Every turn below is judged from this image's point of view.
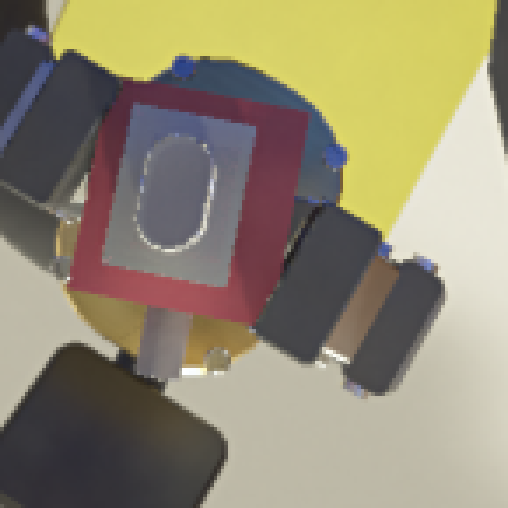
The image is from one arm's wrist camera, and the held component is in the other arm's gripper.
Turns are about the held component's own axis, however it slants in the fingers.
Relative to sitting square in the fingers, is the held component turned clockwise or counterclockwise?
counterclockwise

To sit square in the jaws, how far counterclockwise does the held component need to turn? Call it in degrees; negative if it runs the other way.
-20
